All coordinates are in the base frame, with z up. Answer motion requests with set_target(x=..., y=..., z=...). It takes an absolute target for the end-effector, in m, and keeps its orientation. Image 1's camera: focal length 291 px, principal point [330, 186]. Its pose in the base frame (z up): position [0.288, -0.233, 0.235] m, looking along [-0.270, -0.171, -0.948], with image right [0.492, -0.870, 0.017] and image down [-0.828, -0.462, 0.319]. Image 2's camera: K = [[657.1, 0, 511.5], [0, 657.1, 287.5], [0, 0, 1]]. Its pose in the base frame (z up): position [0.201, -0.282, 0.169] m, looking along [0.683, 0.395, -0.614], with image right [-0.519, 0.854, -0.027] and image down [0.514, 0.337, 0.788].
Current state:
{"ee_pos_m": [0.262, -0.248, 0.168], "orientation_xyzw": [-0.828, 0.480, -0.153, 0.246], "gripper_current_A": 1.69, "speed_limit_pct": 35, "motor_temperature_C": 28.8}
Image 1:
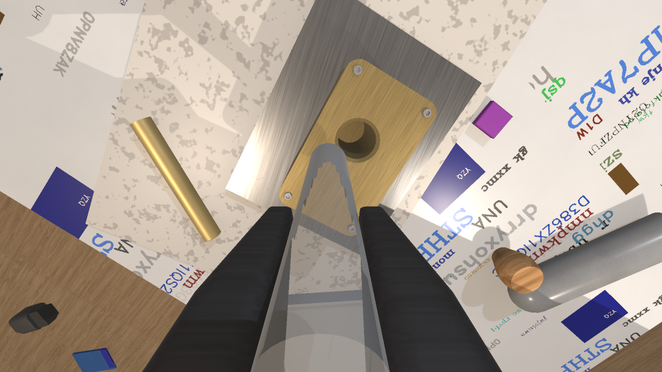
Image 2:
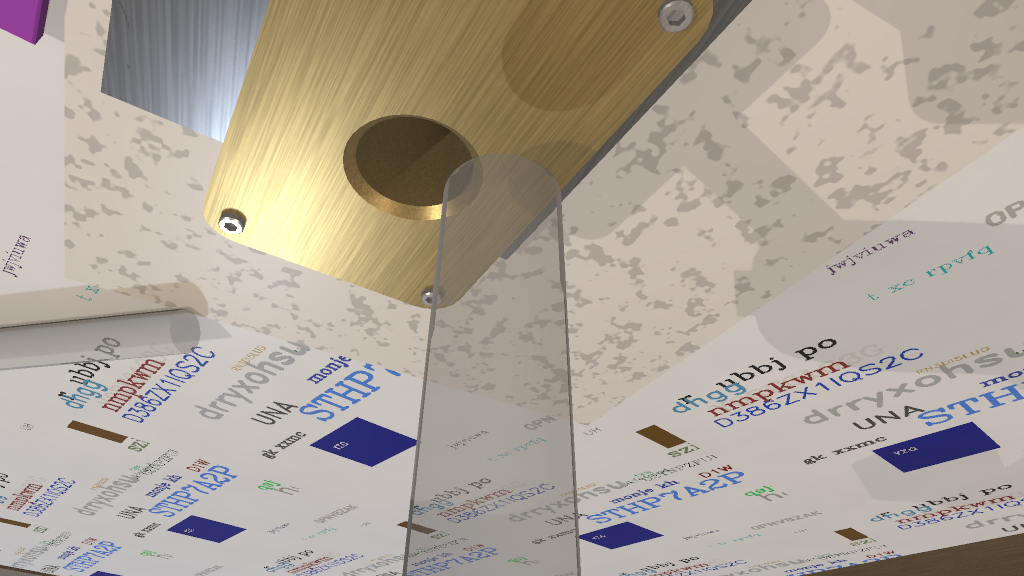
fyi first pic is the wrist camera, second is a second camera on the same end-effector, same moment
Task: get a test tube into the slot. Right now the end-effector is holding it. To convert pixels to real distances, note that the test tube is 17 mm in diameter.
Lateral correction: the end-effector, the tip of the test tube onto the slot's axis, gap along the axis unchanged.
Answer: set_target(x=0.276, y=-0.258, z=0.168)
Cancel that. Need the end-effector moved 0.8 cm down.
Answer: set_target(x=0.262, y=-0.248, z=0.160)
